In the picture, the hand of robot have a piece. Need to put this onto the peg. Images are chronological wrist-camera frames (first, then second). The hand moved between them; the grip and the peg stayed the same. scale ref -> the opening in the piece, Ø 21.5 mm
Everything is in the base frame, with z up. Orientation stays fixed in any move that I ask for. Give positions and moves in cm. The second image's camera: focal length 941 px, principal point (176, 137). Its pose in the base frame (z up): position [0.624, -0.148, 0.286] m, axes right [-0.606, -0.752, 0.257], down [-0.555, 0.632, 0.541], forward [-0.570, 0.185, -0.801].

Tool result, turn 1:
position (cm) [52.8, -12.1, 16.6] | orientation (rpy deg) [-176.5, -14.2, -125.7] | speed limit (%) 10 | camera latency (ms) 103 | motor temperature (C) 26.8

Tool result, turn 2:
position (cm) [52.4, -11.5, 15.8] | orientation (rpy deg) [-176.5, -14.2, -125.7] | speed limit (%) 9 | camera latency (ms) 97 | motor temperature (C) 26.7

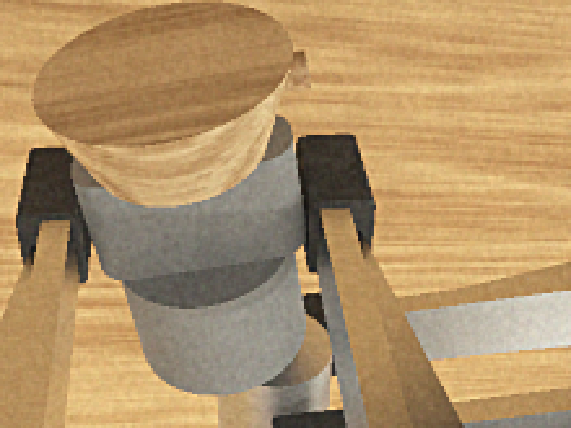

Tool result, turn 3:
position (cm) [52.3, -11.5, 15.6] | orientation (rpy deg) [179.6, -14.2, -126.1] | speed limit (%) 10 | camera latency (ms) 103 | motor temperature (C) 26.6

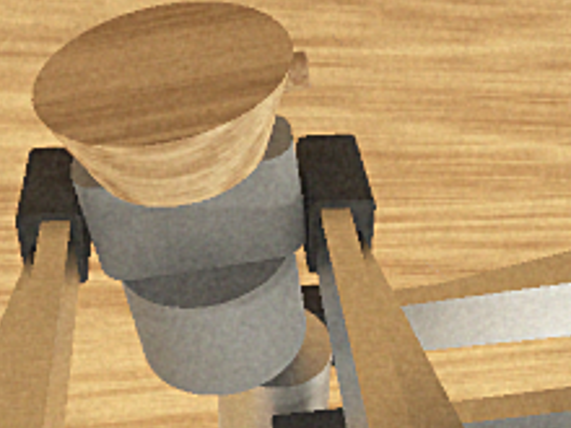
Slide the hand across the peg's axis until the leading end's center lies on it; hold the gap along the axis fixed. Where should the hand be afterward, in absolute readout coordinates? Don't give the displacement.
[51.8, -12.2, 16.0]

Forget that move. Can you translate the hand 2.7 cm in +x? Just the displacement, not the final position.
[2.7, 0.0, 0.0]

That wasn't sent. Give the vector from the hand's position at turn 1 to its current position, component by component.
[-0.5, 0.6, -1.0]
